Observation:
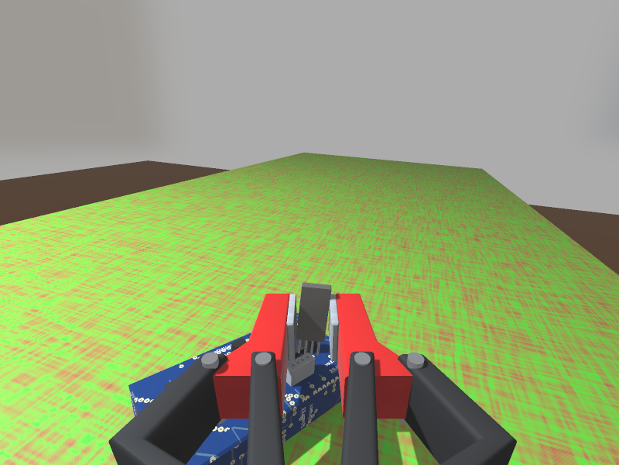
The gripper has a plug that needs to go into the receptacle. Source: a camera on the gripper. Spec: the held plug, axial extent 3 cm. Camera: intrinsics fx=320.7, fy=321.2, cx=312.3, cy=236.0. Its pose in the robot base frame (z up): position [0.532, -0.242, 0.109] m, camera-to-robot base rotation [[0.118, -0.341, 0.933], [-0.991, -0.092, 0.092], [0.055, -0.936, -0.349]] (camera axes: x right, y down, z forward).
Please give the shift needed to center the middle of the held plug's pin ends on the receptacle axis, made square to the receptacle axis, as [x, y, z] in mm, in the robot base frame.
[0.0, 3.0, 0.0]
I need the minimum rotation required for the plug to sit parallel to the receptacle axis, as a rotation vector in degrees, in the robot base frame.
[-3, -4, 0]
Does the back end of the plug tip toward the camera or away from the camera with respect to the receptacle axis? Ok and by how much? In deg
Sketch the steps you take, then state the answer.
Bottom at [308, 353]
30 mm back along its center line: [316, 286]
If it were straight, that would be at [312, 288]
The difference has a component of 2.8 px away from the camera
At about 1.33 px/mm, that's 2.8 / 1.33 = 2.1 mm
Its back end leans asin(2.1 / 30) = 4° that way, so its bottom points toward the camera
Answer: away, 4 degrees
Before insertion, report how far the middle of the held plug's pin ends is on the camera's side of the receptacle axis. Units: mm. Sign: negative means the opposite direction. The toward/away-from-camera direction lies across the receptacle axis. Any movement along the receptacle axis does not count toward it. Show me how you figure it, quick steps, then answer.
Bottom at [308, 353], receptacle at [300, 360]
Gap along the axis ≈ 4.1 mm
Pushed straight in, it lands at [307, 361]
Its miss has a component of 0.5 px toward the camera
Scale that way ≈ 1.75 px/mm
Offset = 0.5 / 1.75 = 0.3 mm
Answer: 0.3
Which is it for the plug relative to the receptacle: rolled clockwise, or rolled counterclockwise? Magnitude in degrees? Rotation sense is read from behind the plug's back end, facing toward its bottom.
clockwise, 41 degrees
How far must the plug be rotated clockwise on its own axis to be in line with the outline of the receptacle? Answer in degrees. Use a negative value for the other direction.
-41
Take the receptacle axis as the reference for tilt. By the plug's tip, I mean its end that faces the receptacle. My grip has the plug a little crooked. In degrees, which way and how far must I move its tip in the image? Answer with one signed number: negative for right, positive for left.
-3°
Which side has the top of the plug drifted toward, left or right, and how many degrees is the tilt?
Right, 3°
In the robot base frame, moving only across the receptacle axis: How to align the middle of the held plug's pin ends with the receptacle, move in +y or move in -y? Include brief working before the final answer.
Move right ≈ -3.0 mm, along [0.10, -0.99, 0.00]
Move away from the camera ≈ 0.3 mm, along [0.99, 0.10, 0.00]
y: -3.0 × -0.99 + 0.3 × 0.1 = 3.0 mm
Answer: +y
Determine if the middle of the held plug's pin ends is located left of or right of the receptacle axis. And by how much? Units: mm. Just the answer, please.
right, 3.0 mm
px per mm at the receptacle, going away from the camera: 1.7
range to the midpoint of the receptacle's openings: 14.1 cm
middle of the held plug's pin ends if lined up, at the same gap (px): [300, 352]
